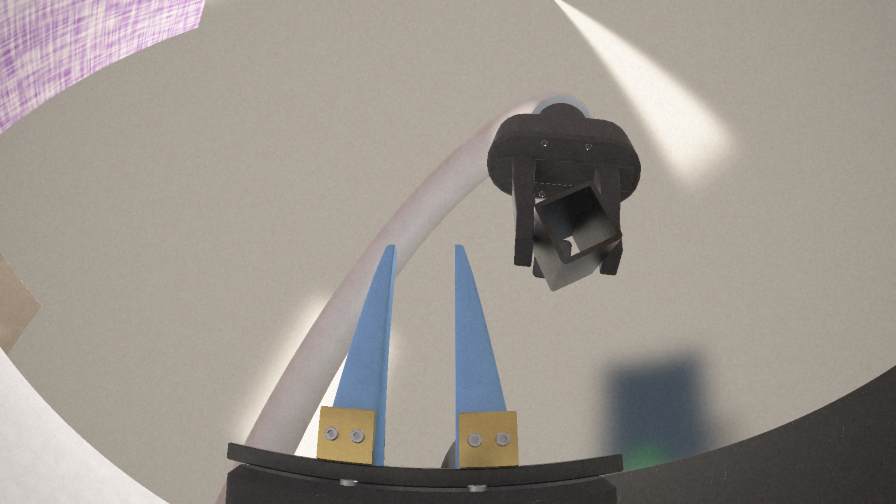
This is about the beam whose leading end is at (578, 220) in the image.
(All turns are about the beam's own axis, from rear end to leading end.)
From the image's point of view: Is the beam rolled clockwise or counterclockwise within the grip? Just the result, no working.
counterclockwise

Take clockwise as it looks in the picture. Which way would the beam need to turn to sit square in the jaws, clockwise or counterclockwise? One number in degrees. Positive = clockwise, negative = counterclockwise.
30

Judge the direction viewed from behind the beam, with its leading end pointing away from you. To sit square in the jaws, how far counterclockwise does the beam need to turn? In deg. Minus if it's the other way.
30
